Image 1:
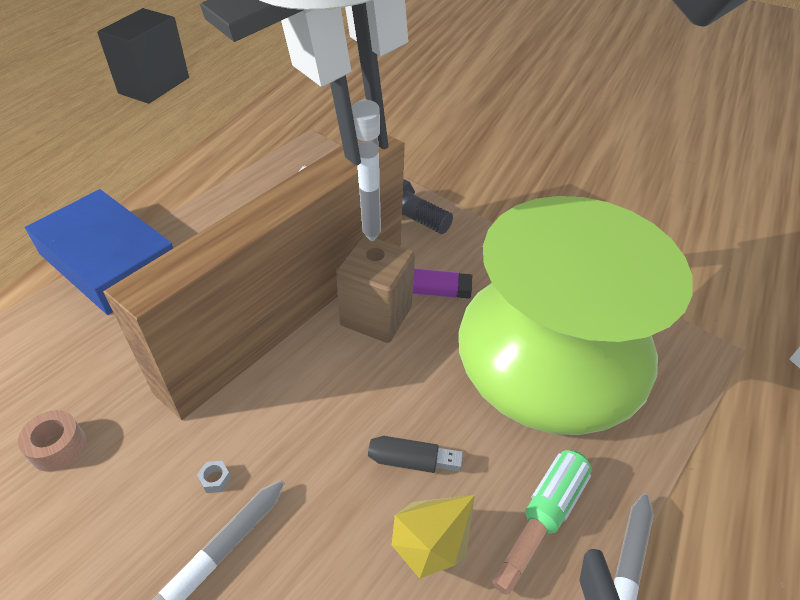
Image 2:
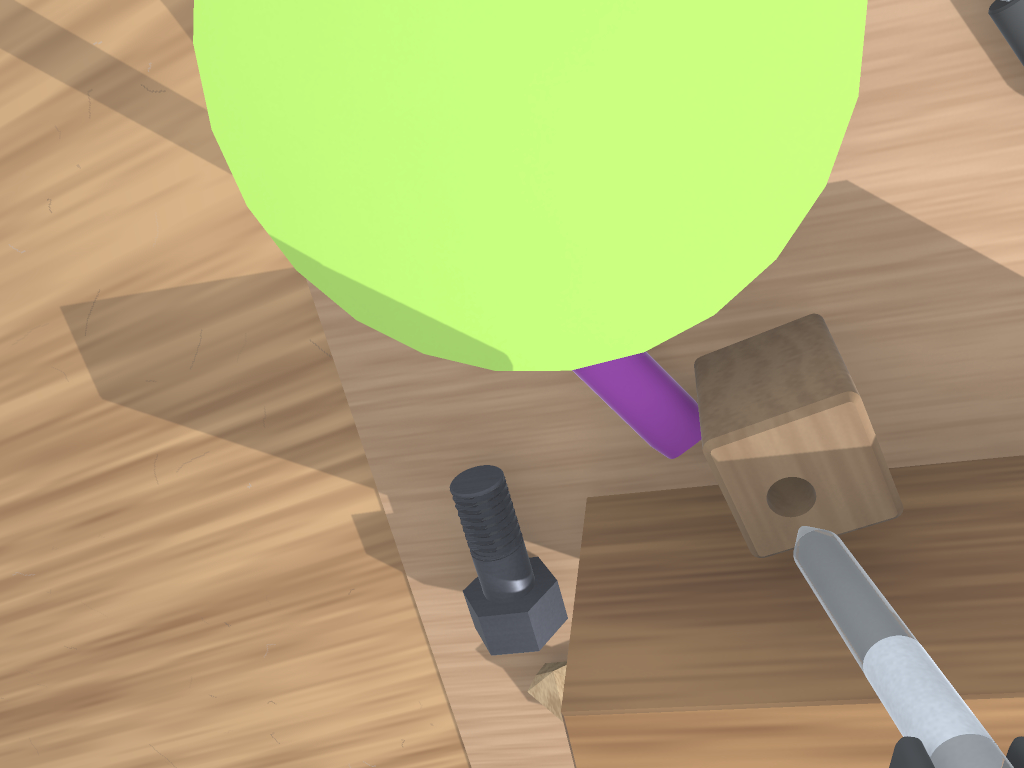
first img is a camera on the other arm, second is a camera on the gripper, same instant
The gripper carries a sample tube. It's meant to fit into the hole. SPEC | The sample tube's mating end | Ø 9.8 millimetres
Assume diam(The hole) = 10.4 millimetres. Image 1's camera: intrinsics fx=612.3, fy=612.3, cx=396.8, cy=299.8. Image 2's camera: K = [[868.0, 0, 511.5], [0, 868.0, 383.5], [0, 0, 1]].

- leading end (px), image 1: (372, 239)
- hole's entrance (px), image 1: (375, 254)
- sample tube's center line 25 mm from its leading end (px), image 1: (370, 210)
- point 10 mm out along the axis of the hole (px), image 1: (375, 240)
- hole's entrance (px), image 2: (791, 497)
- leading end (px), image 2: (804, 531)
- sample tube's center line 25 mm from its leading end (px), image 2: (848, 596)
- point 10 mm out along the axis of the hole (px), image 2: (798, 524)
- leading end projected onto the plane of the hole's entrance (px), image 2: (796, 501)
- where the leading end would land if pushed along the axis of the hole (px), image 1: (372, 254)
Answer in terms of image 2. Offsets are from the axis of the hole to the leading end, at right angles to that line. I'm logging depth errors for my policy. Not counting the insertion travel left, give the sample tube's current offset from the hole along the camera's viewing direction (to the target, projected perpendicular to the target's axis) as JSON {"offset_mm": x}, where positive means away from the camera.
{"offset_mm": 1.3}
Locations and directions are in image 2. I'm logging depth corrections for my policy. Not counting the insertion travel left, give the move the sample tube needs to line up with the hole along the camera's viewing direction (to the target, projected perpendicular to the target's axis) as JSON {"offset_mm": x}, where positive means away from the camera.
{"offset_mm": -1.3}
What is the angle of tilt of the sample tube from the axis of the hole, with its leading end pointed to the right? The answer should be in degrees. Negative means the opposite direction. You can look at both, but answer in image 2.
-11
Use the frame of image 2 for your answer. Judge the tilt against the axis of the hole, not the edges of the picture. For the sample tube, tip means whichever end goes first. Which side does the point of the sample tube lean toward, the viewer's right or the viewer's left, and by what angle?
The viewer's left, 11°
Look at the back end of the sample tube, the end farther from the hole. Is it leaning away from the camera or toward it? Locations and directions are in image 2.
Toward it
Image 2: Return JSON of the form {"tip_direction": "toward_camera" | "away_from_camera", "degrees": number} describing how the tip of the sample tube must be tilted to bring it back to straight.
{"tip_direction": "toward_camera", "degrees": 5}
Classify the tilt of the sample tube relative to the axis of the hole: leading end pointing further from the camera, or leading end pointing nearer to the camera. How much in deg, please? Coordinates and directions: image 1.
12° further
